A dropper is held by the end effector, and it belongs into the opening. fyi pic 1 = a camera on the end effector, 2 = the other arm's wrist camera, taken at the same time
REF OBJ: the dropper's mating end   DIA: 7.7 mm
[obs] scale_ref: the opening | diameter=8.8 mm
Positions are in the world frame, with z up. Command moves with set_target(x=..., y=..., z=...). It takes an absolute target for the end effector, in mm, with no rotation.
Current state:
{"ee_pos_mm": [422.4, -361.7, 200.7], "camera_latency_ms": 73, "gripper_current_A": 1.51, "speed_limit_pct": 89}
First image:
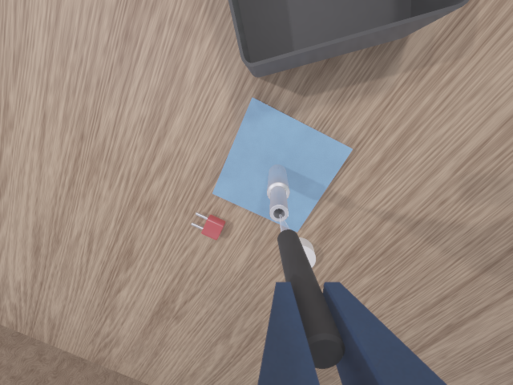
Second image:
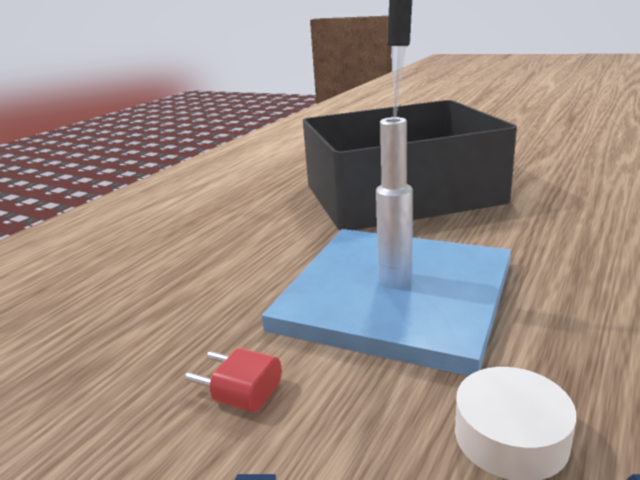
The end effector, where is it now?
[422.4, -361.7, 200.7]

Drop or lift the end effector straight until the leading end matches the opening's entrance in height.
set_target(x=422.4, y=-361.7, z=198.9)

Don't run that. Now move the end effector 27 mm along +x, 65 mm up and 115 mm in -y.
set_target(x=449.4, y=-476.7, z=265.7)
